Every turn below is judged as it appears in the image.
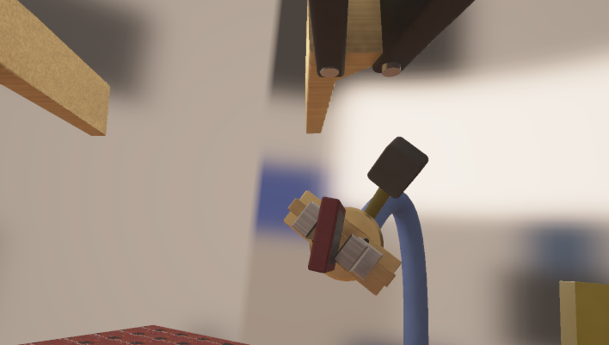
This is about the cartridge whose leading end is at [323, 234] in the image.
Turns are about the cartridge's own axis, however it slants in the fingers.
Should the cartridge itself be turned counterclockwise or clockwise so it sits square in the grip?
clockwise
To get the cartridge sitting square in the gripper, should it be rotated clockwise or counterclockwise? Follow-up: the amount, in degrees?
clockwise, 26 deg
